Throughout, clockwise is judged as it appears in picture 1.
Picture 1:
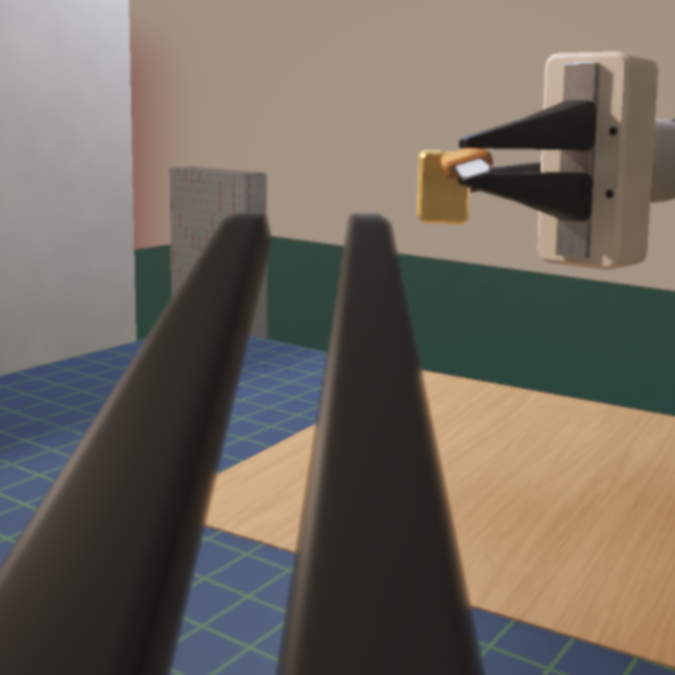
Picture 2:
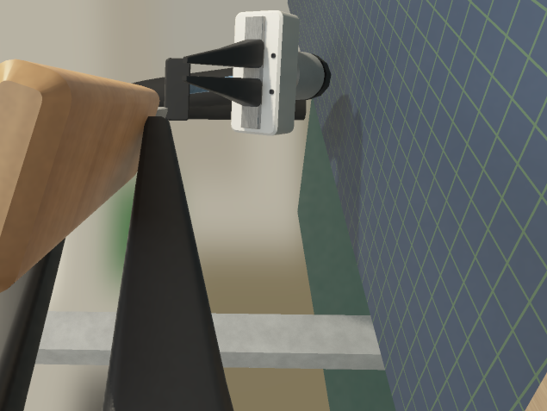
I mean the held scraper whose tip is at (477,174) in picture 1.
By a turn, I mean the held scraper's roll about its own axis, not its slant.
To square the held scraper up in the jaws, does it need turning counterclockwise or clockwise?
Clockwise

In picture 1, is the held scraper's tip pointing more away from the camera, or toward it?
Toward

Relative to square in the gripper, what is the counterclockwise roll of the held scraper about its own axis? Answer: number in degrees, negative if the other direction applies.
18.5
